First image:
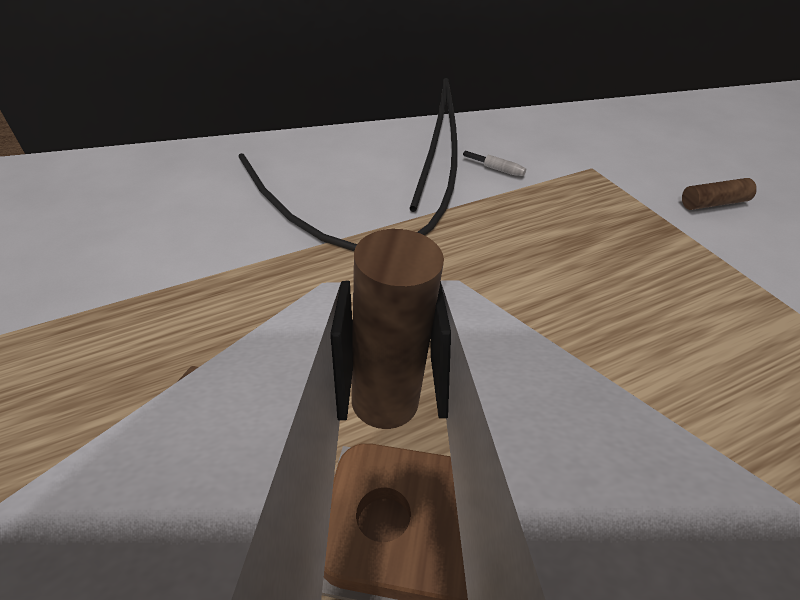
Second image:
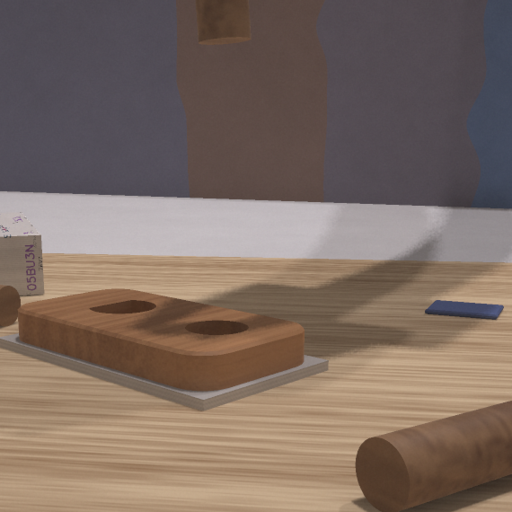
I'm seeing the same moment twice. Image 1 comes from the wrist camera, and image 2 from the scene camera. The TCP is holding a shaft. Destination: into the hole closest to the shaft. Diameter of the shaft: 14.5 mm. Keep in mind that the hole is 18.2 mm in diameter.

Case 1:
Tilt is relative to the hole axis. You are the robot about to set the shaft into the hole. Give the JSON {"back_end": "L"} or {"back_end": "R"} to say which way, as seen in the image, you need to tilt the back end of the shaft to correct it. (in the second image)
{"back_end": "R"}
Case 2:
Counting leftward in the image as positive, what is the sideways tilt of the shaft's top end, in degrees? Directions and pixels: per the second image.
4°
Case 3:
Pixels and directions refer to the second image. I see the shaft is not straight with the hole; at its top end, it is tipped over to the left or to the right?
It is tipped to the left.
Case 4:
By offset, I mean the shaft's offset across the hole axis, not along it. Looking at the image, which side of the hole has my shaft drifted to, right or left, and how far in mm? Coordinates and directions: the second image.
Right, 2 mm
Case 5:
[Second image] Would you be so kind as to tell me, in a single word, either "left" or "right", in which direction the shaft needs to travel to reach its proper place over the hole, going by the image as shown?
left
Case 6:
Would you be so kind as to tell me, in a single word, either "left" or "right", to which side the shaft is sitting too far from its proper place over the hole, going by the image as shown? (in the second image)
right
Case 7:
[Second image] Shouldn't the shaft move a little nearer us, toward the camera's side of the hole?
Yes
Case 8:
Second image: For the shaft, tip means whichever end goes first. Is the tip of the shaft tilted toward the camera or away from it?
toward
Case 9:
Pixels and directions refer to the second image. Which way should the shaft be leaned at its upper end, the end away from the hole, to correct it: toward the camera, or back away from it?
Toward the camera
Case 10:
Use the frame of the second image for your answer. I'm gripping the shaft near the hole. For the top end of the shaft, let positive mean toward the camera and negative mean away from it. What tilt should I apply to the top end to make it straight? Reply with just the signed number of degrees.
2
